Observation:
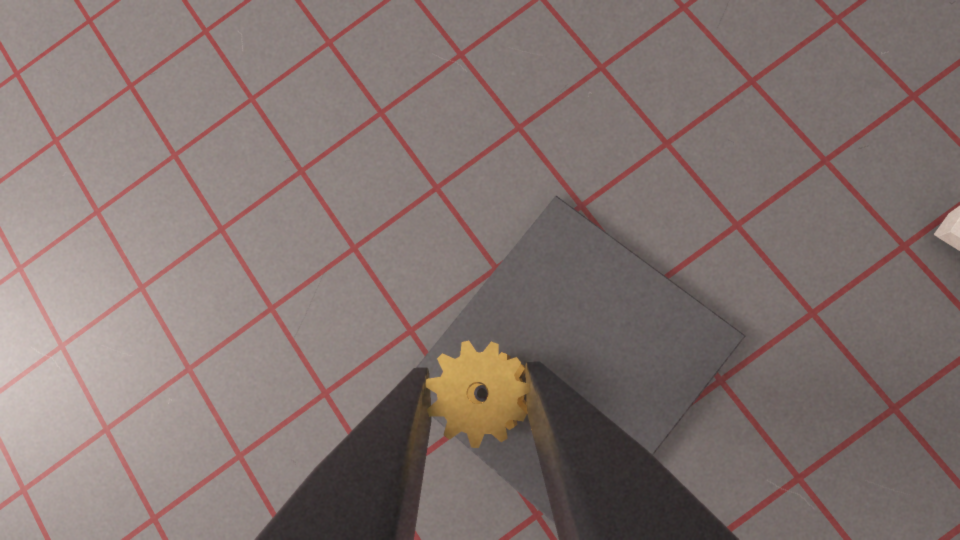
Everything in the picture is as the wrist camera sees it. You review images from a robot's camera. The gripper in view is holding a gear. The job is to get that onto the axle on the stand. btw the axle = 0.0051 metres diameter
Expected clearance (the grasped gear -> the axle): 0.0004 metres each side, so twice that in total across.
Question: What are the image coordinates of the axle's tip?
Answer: [481, 393]

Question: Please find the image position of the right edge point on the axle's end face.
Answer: [486, 393]

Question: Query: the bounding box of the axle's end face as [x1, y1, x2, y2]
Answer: [476, 388, 486, 398]

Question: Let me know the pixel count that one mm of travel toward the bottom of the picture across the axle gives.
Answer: 3.4

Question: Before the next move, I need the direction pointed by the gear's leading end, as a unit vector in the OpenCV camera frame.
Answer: [0.00, 0.21, 0.98]

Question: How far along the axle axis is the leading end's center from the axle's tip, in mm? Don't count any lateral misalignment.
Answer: Hard to tell from nearly end-on: probably 0 to 19 mm. A look from the side would help.

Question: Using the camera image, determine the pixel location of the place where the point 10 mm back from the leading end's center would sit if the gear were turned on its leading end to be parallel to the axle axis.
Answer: [473, 394]

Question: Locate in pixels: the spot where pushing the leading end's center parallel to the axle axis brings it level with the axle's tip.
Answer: [481, 393]

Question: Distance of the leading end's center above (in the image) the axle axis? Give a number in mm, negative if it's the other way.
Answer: 0.0

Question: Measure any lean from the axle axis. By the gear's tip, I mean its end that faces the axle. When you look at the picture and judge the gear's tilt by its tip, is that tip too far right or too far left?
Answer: The tip is too far left.

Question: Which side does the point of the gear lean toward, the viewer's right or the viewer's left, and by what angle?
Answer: The viewer's left, 7°

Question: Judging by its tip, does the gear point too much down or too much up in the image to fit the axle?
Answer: down

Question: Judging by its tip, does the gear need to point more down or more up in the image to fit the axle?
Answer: up
